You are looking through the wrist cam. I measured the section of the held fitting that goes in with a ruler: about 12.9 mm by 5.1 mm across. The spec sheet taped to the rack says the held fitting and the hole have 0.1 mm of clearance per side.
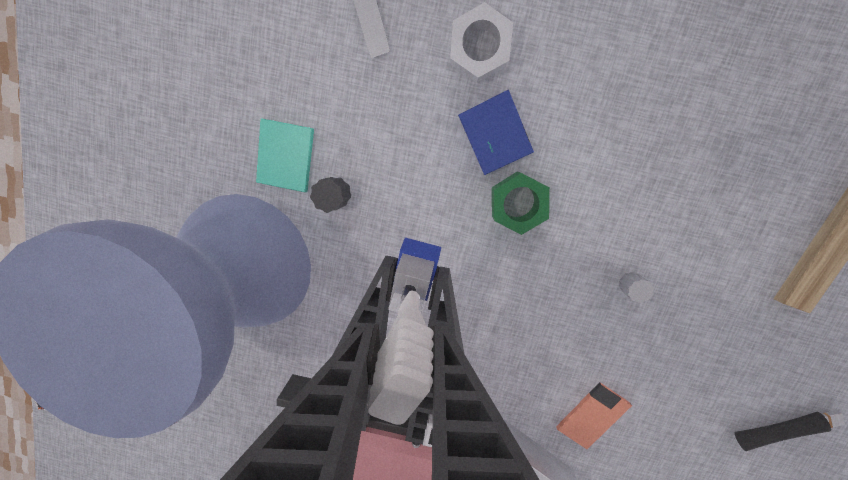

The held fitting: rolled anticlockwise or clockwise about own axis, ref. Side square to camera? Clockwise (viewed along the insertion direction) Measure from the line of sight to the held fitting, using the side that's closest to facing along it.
clockwise
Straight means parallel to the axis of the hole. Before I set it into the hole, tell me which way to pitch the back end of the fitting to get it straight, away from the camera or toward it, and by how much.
Away from the camera by 6°
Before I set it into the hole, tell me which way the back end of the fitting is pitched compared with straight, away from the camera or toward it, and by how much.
Toward the camera by 6°
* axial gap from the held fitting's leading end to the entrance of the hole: 4 mm
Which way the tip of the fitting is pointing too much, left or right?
It points too much to the left.
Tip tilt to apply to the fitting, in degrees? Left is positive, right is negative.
-6°
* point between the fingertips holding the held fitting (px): [404, 336]
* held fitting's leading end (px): [409, 300]
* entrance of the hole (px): [408, 296]
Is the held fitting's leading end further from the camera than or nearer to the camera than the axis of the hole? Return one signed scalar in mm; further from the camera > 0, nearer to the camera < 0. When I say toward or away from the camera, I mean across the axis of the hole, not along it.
-2
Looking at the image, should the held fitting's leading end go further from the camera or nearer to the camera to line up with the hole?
further
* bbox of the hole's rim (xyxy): [400, 284, 415, 307]
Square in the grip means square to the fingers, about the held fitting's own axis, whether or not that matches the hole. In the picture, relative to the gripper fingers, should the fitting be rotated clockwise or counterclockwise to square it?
It should be rotated counterclockwise.
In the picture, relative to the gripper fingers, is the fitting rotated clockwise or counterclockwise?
It's rotated clockwise.
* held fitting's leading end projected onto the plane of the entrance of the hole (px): [411, 294]
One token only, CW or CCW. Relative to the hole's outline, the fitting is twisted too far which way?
CW
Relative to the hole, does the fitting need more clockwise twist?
No.
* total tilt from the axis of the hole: 9°
